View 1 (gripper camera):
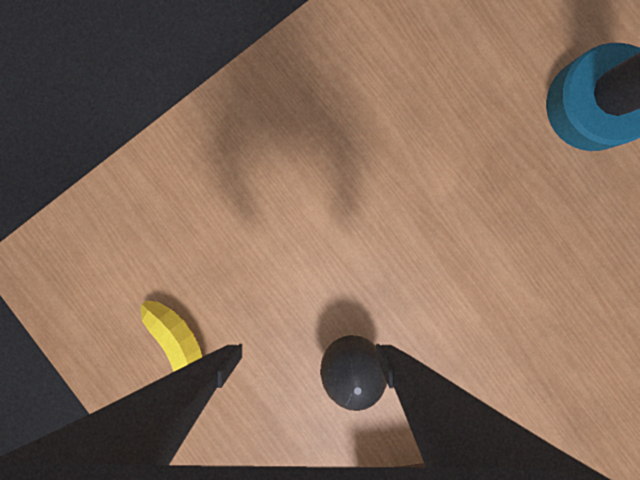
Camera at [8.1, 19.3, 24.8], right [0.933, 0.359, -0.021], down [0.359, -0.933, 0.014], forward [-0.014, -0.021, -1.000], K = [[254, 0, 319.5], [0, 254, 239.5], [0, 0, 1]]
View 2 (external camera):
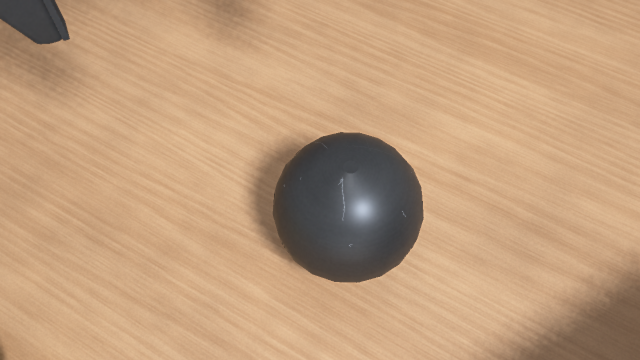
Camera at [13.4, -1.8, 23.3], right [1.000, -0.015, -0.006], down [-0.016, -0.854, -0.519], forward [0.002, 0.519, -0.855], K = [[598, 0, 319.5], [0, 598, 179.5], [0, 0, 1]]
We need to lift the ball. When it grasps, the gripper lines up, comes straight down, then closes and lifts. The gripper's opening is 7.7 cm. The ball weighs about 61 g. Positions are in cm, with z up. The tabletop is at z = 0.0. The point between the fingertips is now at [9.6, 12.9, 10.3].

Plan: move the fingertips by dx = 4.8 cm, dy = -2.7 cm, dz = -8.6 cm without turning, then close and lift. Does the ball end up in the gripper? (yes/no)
yes
